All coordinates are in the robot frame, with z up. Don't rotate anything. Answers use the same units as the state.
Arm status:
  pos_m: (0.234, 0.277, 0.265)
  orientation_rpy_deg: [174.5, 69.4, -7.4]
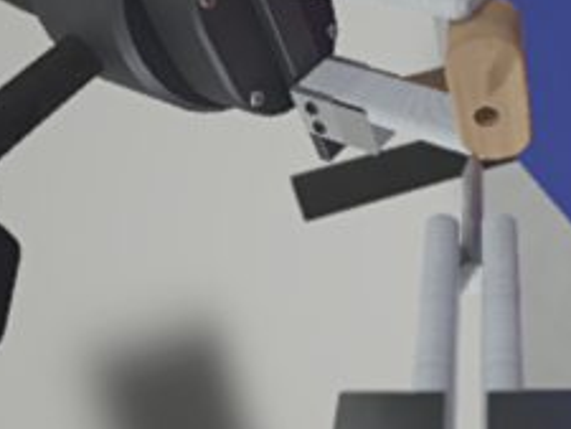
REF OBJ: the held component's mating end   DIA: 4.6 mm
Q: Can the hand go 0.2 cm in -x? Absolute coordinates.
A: (0.232, 0.277, 0.265)

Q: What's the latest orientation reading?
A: [174.5, 69.4, -7.4]
